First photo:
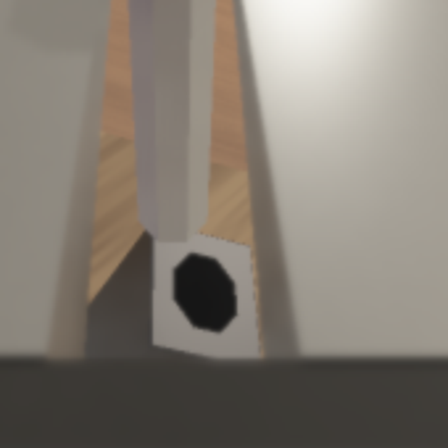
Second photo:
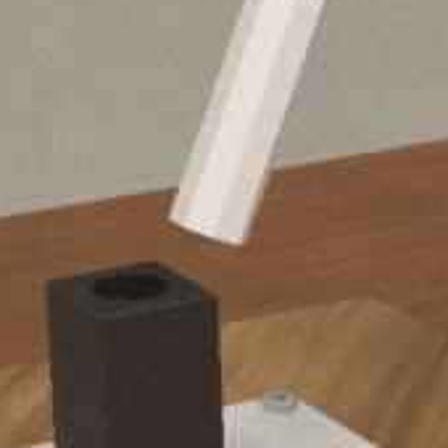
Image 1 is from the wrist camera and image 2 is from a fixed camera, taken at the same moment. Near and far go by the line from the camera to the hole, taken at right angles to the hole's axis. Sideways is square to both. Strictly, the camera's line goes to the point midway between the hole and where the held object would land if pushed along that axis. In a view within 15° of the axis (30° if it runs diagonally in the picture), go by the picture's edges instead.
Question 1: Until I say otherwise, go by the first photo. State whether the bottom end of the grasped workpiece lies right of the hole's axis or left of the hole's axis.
left

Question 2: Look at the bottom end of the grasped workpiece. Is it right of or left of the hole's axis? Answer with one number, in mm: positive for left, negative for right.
11.6

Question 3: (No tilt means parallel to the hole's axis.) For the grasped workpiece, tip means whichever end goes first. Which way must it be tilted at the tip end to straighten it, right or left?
left

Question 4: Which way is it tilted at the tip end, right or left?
right
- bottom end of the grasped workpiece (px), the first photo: (172, 207)
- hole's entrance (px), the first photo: (205, 291)
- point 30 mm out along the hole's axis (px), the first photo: (296, 189)
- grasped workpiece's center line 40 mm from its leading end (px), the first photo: (171, 28)
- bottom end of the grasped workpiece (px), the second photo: (206, 231)
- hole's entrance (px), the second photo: (129, 286)
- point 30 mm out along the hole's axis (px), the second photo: (120, 92)
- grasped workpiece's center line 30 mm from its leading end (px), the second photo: (274, 38)
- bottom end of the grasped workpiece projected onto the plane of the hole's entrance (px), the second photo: (209, 288)
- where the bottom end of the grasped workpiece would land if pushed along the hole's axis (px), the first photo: (151, 235)

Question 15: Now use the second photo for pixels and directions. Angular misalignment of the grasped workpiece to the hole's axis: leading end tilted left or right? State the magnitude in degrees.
left, 21°

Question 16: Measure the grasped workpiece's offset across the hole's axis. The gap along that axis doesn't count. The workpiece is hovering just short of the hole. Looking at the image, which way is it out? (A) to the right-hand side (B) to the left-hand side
A
